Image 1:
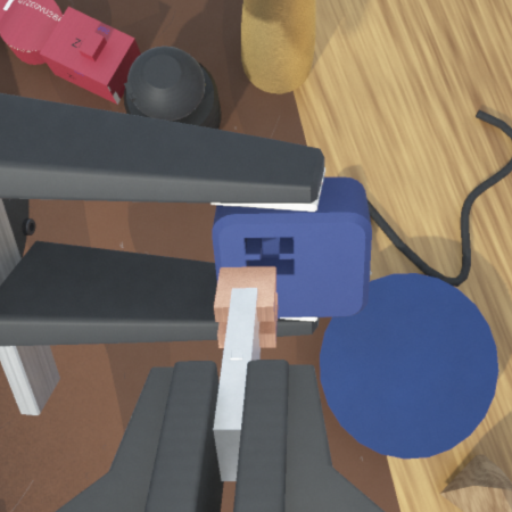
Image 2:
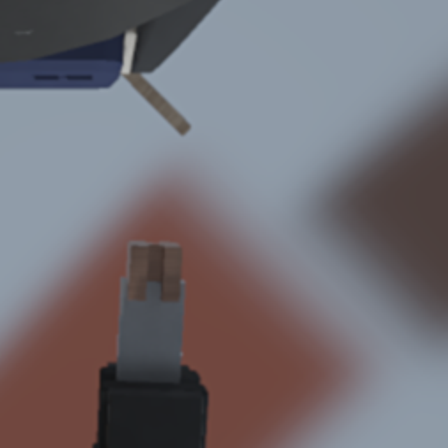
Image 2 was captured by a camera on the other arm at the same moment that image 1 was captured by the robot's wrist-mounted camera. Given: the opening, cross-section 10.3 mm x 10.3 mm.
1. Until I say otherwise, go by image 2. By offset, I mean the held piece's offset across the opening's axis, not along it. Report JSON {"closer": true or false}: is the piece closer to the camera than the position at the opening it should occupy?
{"closer": true}
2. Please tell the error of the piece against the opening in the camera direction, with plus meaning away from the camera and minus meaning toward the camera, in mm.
-1.4 mm
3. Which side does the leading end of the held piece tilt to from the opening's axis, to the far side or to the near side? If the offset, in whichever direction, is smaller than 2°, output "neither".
neither
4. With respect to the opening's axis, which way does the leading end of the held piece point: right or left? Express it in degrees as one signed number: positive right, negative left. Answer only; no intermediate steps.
2
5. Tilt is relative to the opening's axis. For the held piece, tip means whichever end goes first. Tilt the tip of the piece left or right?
Left
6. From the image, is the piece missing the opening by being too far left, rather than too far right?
No
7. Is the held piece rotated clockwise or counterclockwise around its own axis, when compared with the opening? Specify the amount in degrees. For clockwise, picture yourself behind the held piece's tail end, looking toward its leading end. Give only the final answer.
0°
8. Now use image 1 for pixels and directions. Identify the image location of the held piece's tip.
(250, 286)
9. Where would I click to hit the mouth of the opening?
(269, 257)
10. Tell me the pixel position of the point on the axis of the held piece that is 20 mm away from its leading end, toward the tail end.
(240, 381)
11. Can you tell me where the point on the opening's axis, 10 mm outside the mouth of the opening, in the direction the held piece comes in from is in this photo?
(268, 287)
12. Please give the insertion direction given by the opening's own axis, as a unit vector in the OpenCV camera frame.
[-0.06, -0.58, 0.82]
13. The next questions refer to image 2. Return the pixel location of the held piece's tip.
(154, 243)
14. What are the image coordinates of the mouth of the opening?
(62, 78)
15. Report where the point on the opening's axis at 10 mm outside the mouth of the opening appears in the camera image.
(62, 136)
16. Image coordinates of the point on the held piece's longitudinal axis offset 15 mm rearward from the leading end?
(150, 326)
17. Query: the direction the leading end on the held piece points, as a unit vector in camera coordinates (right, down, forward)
[0.04, -0.99, -0.13]
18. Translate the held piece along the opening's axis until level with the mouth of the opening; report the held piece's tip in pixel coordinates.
(156, 77)
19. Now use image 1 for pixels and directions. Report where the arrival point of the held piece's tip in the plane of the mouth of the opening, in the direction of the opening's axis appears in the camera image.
(257, 193)
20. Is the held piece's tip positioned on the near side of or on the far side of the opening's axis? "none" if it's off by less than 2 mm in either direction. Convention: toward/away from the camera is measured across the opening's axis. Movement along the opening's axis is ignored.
near side
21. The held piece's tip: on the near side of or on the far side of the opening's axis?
near side
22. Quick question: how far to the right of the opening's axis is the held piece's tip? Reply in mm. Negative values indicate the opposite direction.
-3.4
